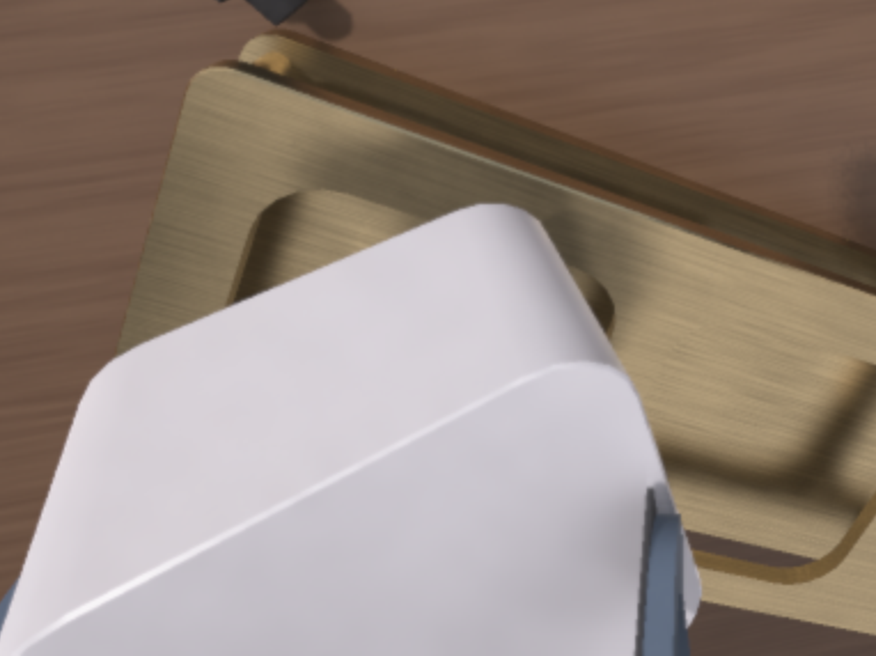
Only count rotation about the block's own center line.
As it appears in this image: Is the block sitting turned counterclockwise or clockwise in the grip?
Counterclockwise
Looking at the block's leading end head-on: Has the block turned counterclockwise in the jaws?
No
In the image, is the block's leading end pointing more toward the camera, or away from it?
Away
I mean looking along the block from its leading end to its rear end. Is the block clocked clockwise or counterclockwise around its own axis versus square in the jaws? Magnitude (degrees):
Clockwise, 10 degrees
